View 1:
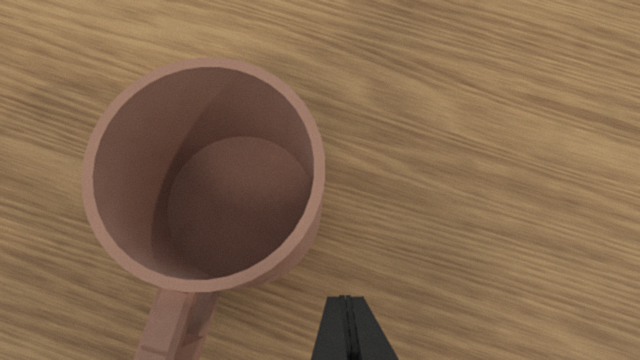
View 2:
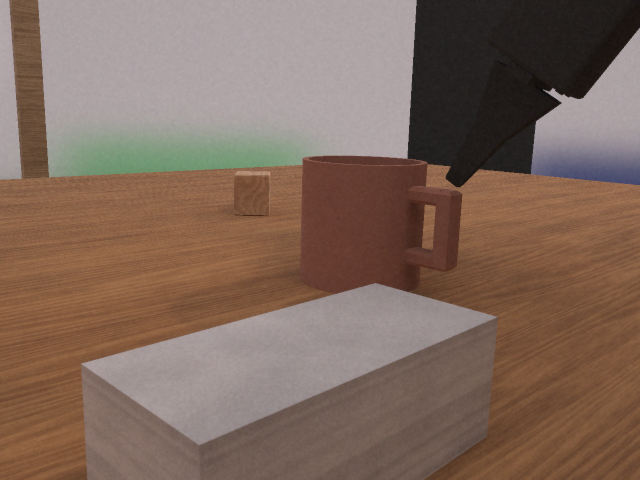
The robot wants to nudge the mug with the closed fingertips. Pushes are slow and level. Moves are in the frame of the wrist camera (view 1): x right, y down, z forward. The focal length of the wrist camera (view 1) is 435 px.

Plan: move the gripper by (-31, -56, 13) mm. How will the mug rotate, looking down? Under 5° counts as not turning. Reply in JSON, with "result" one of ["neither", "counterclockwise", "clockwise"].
{"result": "counterclockwise"}

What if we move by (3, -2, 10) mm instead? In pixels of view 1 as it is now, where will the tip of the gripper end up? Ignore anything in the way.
(350, 293)
